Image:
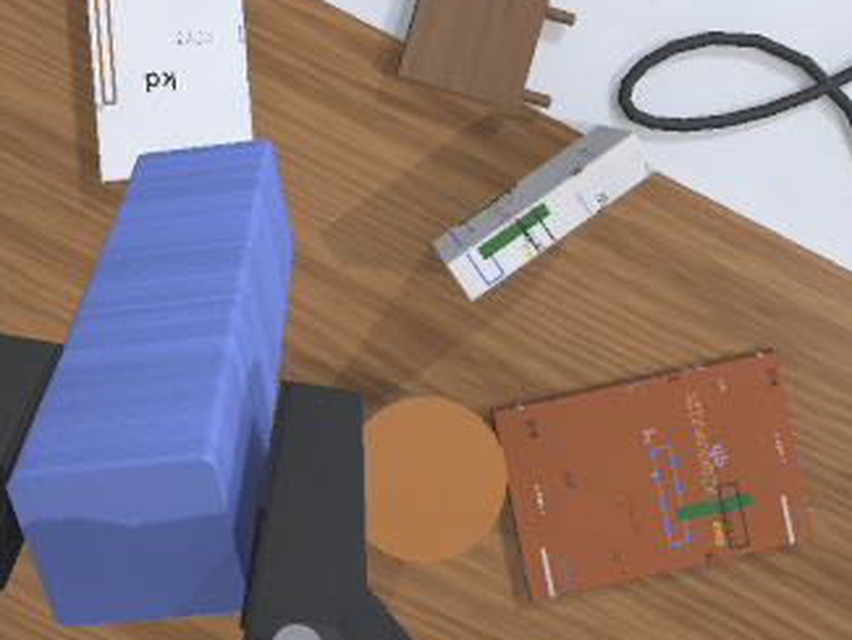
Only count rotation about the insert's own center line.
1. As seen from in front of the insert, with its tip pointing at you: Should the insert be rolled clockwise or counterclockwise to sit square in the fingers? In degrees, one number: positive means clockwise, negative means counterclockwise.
-17
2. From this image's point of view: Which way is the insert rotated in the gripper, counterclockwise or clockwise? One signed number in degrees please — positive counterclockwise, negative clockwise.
17
